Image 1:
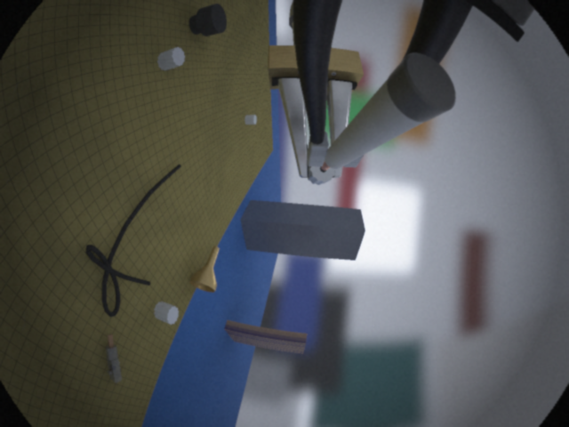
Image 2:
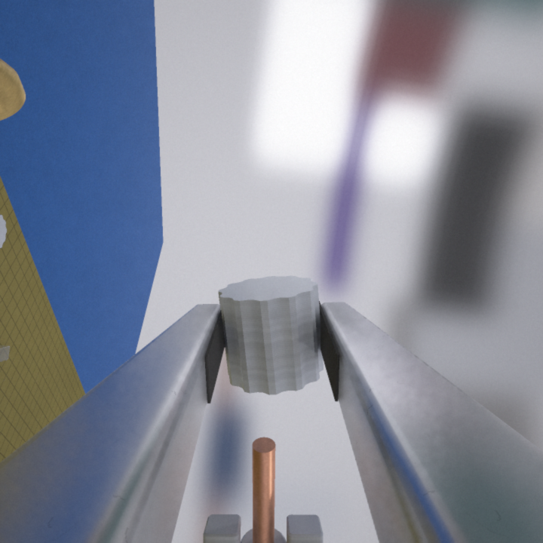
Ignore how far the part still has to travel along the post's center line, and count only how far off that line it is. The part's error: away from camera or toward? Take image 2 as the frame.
Toward the camera.
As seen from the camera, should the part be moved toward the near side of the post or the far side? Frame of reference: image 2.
far
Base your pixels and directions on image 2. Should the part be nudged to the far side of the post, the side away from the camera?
Yes
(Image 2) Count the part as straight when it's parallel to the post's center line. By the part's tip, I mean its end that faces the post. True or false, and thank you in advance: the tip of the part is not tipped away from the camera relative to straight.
True
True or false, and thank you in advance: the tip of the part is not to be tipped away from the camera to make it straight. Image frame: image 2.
False
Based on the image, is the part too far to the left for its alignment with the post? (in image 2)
No
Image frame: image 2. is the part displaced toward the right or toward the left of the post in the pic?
toward the right
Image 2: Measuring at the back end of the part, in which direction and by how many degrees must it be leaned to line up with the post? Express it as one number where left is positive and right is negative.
-6°
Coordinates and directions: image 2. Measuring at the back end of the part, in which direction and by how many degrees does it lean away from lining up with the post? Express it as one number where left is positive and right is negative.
+6°
